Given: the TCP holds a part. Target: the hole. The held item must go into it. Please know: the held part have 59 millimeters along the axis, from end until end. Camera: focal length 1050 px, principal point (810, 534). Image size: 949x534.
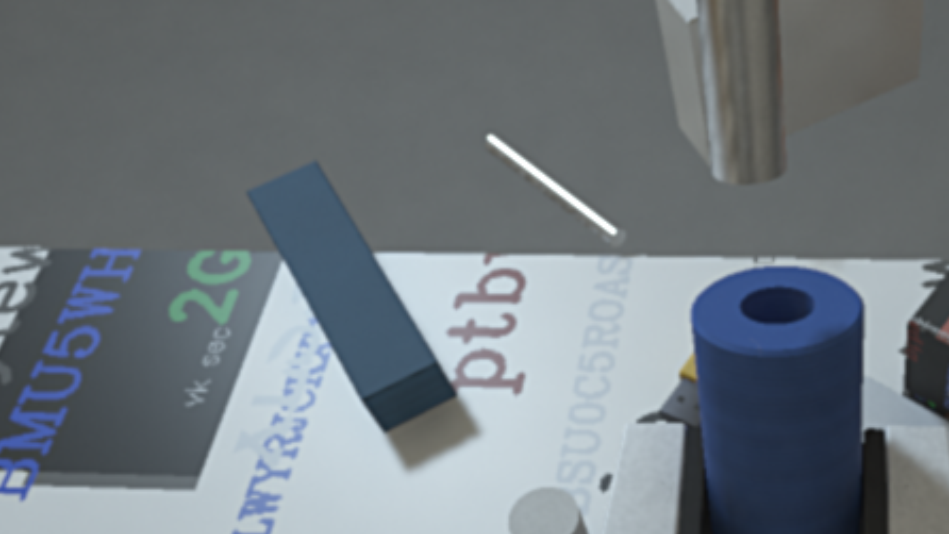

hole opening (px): (777, 305)
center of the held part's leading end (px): (749, 169)
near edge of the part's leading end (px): (749, 184)
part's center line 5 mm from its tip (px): (744, 103)
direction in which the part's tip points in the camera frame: [0.03, 0.76, 0.65]
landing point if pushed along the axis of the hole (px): (756, 307)

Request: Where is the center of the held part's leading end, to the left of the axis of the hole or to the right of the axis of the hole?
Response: left

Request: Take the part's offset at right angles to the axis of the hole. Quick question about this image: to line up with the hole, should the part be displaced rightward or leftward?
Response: It should be displaced rightward.
